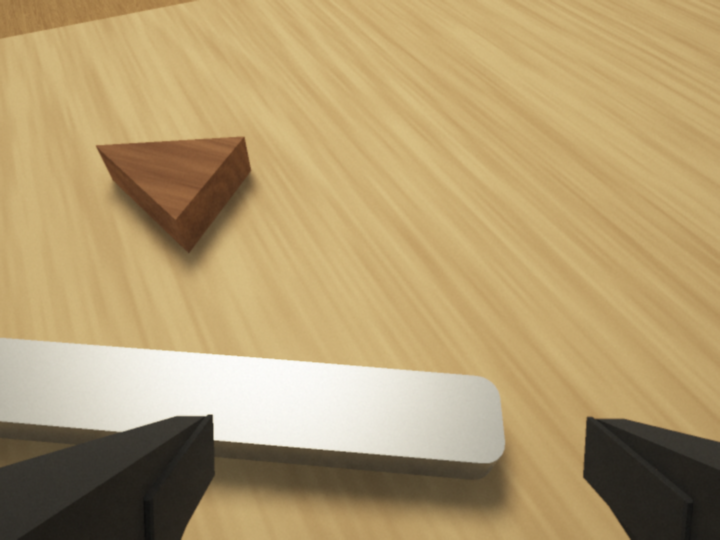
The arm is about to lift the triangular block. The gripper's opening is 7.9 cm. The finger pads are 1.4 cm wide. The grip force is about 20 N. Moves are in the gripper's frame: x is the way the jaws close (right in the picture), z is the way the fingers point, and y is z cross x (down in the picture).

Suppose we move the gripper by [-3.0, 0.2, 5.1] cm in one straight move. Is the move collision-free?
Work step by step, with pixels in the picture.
Path of the gripper's tip: [400, 445] to [291, 377]
Height above the table: 3.3 cm to -0.5 cm
After 2.4 cm, a finger hits the wrench at [500, 437].
Answer: No

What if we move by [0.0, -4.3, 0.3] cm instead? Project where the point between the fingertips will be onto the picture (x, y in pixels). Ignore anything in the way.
[402, 245]

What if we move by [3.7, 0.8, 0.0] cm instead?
[570, 483]

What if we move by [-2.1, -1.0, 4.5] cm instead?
[318, 344]

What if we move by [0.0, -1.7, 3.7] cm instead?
[389, 328]

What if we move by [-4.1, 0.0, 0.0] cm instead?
[206, 444]

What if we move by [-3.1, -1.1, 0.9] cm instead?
[264, 382]
